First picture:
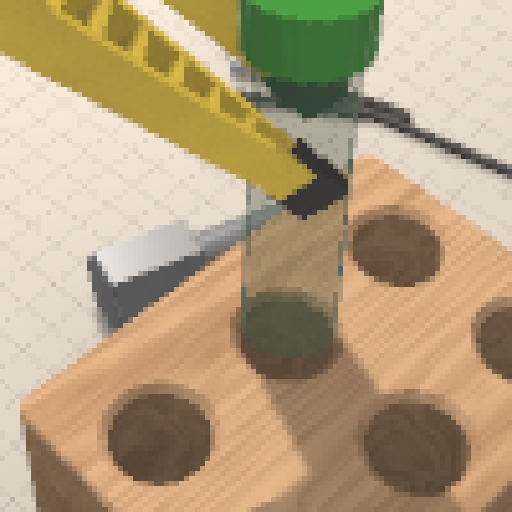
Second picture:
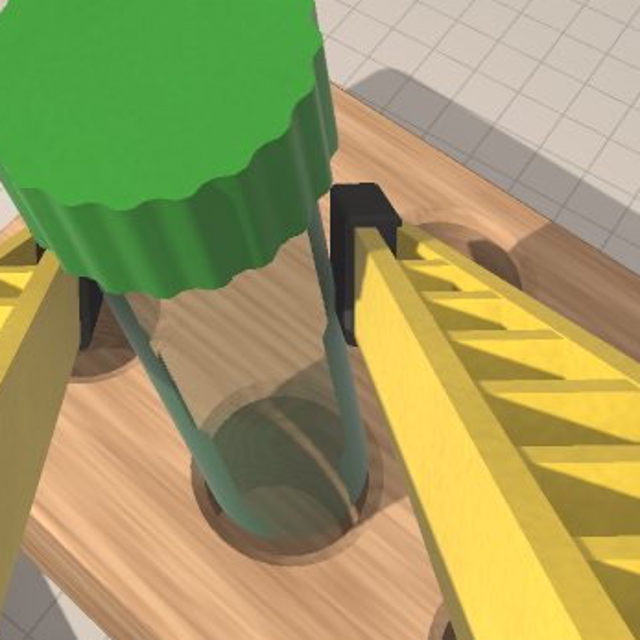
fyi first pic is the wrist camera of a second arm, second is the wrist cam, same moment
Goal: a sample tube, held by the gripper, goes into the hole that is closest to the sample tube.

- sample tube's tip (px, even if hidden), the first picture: [288, 326]
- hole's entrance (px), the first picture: [287, 333]
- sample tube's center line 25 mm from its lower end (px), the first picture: [293, 247]
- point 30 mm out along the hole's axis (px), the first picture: [294, 254]
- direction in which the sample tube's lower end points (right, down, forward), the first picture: [-0.01, 0.81, 0.58]
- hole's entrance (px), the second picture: [286, 468]
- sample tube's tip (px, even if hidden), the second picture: [287, 460]
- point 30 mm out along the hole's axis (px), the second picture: [296, 382]
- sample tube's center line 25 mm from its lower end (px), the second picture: [262, 392]
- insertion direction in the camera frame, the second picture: [0.04, 0.59, 0.81]
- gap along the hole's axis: 2.8 mm
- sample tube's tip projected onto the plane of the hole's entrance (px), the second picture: [286, 467]
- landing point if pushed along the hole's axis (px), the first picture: [287, 333]
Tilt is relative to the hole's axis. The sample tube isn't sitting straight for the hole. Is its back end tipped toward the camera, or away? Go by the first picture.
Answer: Away
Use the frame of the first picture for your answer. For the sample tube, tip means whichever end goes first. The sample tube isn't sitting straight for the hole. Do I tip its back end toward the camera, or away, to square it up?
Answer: Toward
